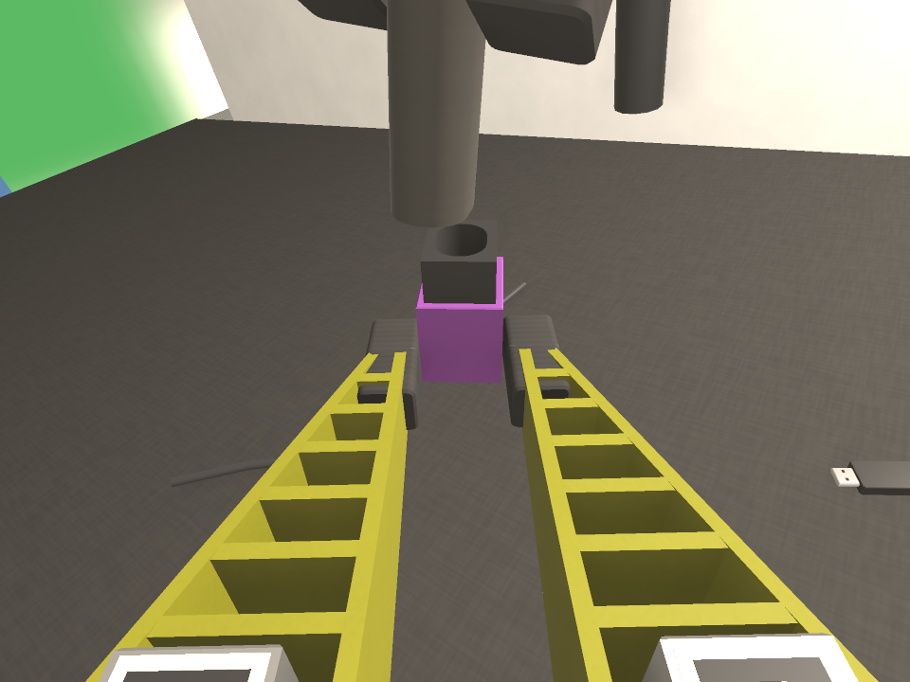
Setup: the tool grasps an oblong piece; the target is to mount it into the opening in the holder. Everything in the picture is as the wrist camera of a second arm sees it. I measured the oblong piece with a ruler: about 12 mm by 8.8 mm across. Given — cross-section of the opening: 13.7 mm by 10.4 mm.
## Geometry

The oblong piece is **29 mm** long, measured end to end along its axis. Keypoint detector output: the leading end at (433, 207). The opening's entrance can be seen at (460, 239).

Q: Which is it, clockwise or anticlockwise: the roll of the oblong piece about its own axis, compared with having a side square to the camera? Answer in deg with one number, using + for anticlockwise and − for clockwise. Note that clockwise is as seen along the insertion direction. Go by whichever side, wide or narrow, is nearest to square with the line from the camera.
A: -16

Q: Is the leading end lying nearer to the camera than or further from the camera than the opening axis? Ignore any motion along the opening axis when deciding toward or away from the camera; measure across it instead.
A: nearer

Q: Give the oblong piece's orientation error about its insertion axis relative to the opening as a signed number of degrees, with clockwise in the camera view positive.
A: 11°

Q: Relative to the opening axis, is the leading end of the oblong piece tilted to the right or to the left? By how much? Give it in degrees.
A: 5° left

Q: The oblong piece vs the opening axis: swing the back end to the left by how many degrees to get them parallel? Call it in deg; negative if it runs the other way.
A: +5

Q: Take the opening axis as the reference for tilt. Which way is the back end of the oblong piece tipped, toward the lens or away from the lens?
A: Away from the lens

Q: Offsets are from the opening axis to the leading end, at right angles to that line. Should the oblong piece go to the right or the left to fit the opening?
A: It should go to the right.

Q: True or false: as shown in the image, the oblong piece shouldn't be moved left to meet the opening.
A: True
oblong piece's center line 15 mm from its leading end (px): (437, 64)
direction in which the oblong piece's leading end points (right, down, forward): [-0.05, 0.82, 0.57]
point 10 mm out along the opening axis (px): (459, 191)
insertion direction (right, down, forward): [0.03, 0.79, 0.62]
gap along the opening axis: 23.9 mm
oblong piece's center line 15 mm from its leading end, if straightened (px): (424, 65)
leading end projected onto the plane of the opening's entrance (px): (442, 362)
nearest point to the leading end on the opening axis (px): (457, 114)
